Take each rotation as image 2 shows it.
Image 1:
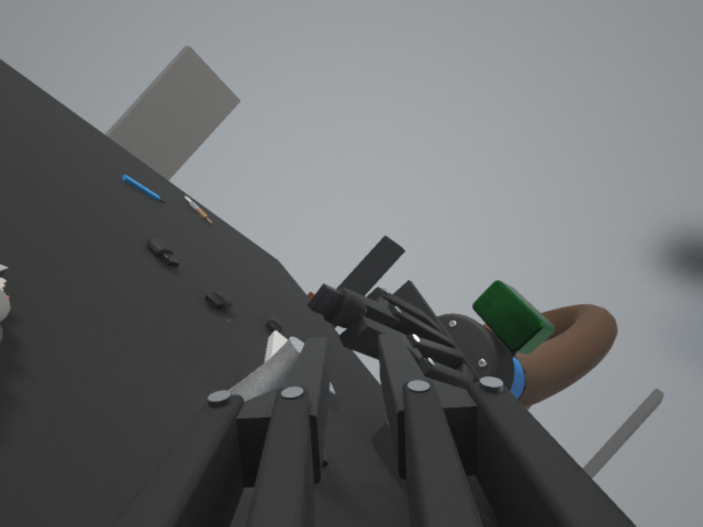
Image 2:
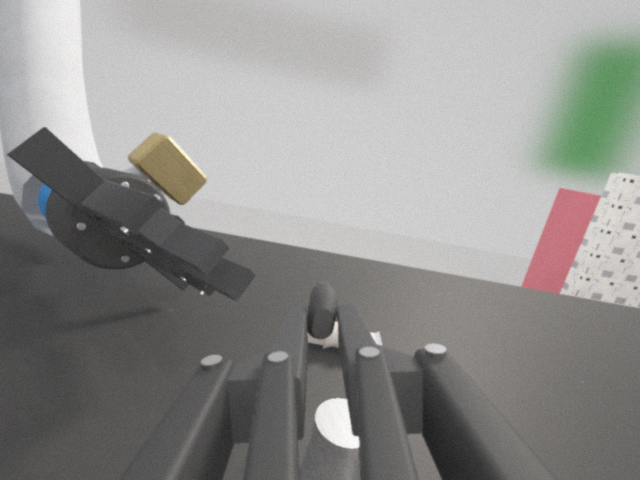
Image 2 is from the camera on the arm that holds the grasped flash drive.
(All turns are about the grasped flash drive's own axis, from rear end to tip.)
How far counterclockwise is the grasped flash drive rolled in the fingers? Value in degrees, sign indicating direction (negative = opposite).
-13
